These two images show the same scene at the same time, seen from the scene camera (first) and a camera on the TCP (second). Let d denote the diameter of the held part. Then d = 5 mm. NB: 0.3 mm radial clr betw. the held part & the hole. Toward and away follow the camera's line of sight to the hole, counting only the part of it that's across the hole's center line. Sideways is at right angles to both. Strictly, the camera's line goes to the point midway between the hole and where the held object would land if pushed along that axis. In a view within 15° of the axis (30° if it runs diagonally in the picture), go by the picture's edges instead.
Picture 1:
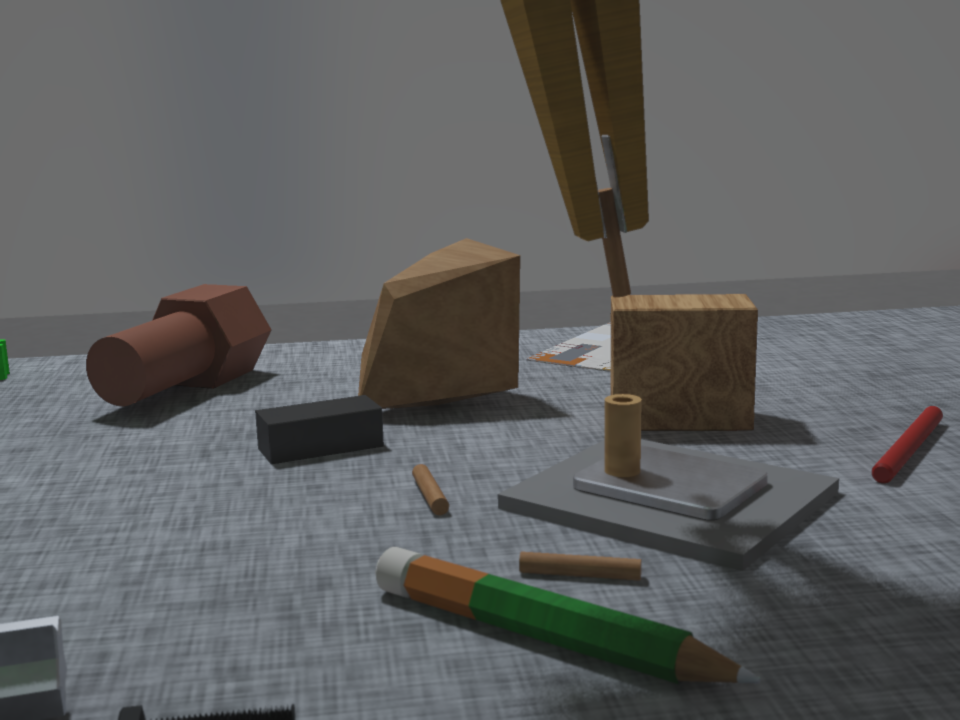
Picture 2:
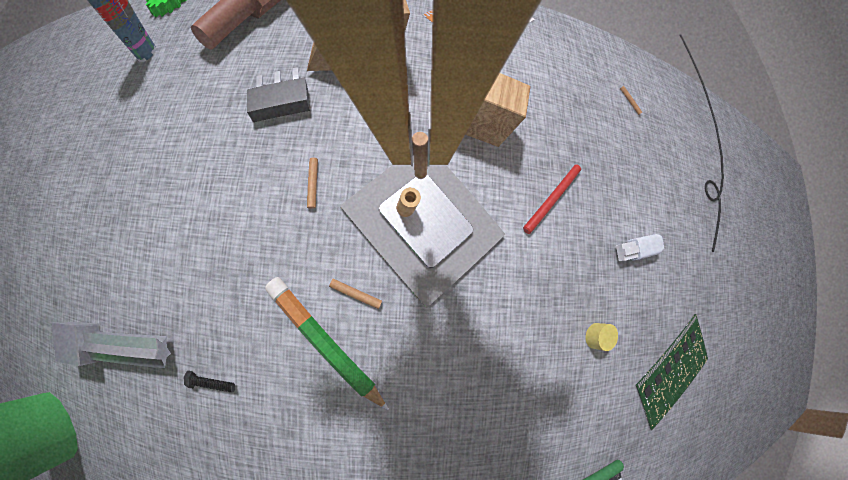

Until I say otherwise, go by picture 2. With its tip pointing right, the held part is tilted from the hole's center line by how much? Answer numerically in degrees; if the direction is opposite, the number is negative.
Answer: 10
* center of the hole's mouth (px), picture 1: [622, 399]
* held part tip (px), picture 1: [622, 295]
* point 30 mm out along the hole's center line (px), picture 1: [623, 291]
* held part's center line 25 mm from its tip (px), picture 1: [605, 203]
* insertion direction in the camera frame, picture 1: [0.02, 0.97, 0.25]
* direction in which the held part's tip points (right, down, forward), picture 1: [0.21, 0.95, 0.24]
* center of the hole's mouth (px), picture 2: [410, 197]
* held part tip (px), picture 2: [420, 173]
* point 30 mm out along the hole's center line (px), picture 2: [421, 175]
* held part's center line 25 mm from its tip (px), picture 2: [420, 143]
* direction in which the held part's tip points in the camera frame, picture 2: [0.00, 0.20, 0.98]
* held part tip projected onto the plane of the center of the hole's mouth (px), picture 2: [410, 194]
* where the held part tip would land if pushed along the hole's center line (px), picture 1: [621, 398]
